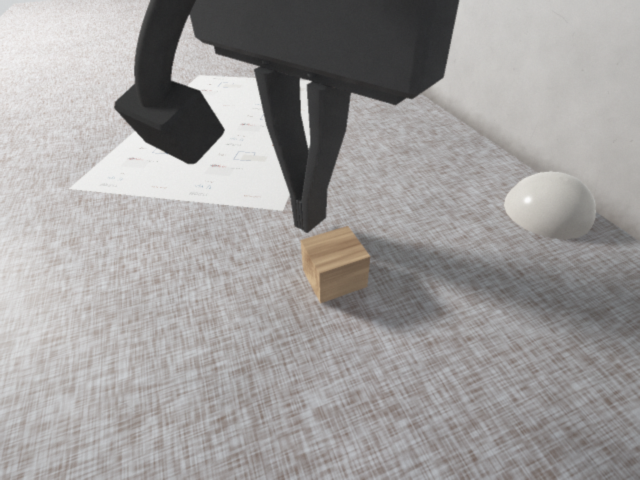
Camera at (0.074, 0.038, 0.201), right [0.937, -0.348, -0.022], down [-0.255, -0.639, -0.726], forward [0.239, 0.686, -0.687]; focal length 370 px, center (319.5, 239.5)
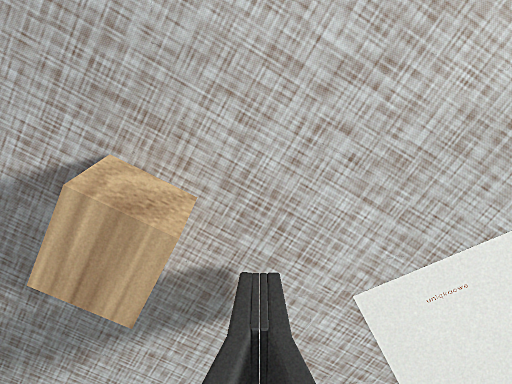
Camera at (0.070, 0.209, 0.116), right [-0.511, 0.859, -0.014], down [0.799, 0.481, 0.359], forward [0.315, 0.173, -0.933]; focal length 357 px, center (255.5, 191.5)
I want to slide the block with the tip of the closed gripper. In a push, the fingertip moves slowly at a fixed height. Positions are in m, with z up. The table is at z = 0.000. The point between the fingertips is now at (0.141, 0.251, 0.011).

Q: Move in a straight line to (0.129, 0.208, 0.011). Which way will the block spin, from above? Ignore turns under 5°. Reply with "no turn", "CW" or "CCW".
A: CCW

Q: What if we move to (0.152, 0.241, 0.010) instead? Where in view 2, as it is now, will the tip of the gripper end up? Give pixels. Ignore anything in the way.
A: (220, 309)
